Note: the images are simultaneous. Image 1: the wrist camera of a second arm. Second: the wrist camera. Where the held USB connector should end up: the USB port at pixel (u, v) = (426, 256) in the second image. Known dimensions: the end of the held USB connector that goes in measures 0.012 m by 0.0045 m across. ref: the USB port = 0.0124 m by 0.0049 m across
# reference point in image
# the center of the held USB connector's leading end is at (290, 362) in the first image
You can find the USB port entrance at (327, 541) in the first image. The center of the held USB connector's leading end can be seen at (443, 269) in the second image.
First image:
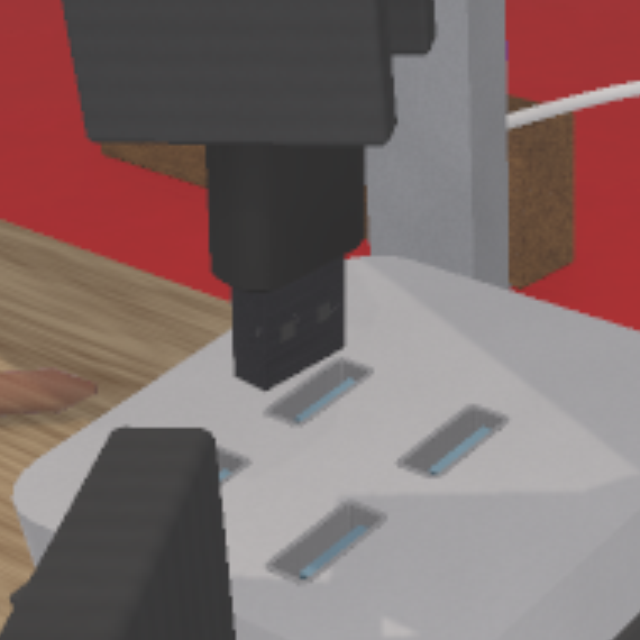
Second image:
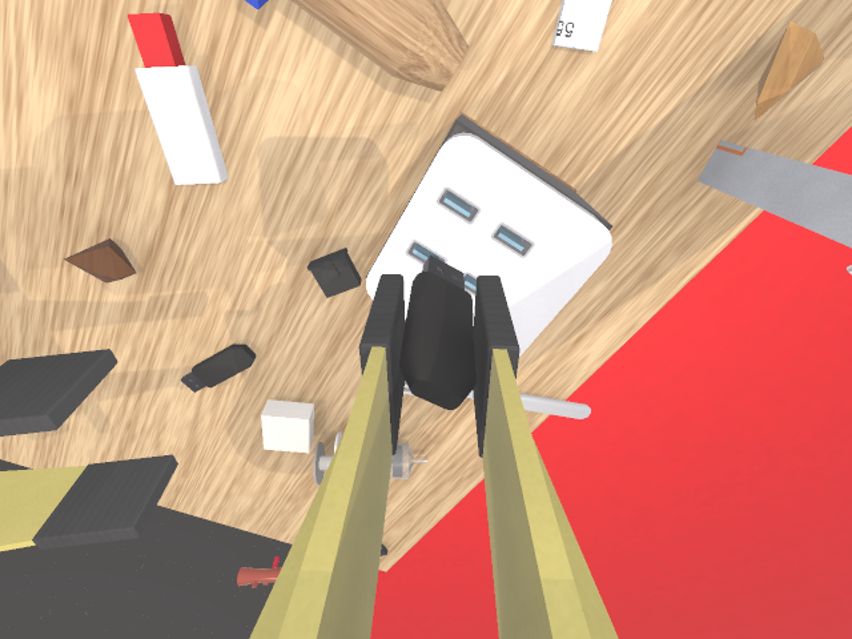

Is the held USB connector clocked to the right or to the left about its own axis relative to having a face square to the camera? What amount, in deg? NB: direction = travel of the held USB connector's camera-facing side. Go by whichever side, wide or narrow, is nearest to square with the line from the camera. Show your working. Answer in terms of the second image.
Across its tip, its midline runs from (426, 260) to (460, 278)
Square to the camera, that would run from (423, 268) to (463, 270)
So it's rolled about 29° to the right
Answer: Right, 29 deg

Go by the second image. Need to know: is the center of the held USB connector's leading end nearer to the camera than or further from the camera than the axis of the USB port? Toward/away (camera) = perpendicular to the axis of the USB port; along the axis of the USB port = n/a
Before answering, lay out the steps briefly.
The second image: tip at (443, 269), USB port at (426, 256)
The first image: tip at (290, 362), USB port at (327, 541)
Let g be the gap along the axis, d the offset away from the second image's camera, and s the offset to the right in the second image
s ≈ 6.4 mm
In the second image it looks 2.0 mm out along the axis: 0.34 g + 0.94 d - 0.06 s = 2.0
In the first image it looks 18.5 mm out along the axis: 0.81 g - 0.3 d + 0.51 s = 18.5
Solving: g = 17.4 mm, d = -3.8 mm
Answer: Nearer

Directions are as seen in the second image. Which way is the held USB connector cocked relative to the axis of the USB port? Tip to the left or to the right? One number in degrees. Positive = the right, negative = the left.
-4

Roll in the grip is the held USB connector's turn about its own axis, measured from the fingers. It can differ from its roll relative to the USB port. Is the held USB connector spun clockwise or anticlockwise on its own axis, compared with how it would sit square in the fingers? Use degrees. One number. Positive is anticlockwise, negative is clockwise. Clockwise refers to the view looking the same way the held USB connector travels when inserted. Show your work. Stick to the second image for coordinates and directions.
Across its tip, its midline runs from (426, 260) to (460, 278)
Square in the fingers, that would run from (423, 268) to (463, 269)
So it's rolled about 30° clockwise
Answer: -30

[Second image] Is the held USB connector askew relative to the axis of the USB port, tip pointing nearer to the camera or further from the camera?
Nearer

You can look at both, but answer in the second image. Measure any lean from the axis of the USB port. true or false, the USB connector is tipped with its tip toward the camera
true

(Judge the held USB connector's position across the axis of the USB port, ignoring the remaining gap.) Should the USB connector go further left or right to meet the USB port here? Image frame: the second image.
left

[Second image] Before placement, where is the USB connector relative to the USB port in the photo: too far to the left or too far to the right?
It's too far to the right.
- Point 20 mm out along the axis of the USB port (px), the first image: (293, 380)
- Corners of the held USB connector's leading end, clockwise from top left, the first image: (232, 377), (313, 333), (346, 349), (265, 394)
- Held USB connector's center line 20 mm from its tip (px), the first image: (288, 181)
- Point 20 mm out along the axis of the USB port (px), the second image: (419, 278)
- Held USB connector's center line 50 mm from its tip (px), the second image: (436, 393)
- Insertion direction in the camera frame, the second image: [0.10, -0.46, 0.88]
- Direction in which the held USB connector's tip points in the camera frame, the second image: [0.06, -0.60, 0.80]
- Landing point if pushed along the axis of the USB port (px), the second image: (447, 250)
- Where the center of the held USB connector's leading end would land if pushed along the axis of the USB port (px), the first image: (318, 501)
